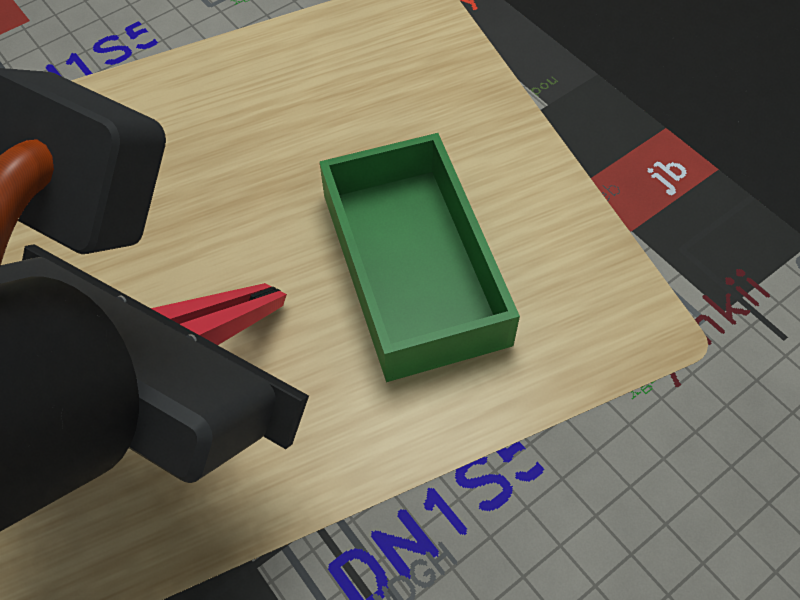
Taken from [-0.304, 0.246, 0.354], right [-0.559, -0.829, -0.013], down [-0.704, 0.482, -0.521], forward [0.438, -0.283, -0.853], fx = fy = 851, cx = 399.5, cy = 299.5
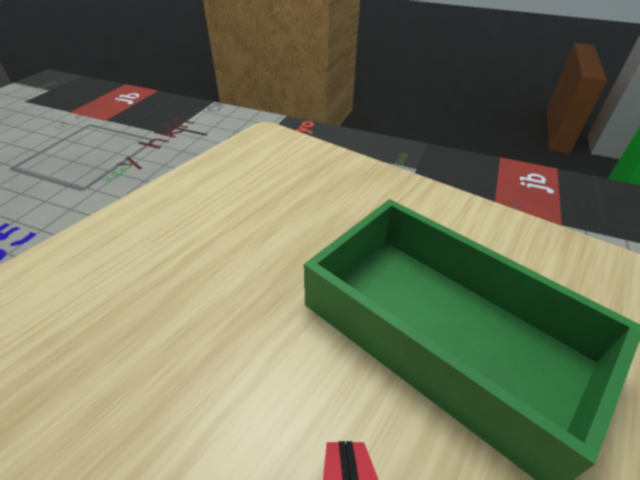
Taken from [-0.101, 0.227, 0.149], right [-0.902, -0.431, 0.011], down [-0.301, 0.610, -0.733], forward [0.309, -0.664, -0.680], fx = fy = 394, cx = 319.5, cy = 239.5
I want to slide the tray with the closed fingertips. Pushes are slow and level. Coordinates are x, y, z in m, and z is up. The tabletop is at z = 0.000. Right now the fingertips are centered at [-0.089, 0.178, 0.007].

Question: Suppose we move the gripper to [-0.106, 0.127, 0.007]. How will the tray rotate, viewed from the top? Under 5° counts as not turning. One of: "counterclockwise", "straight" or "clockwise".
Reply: straight

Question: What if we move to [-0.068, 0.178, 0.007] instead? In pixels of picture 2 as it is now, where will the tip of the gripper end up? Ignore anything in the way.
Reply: [290, 421]

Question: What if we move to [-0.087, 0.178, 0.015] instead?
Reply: [342, 437]
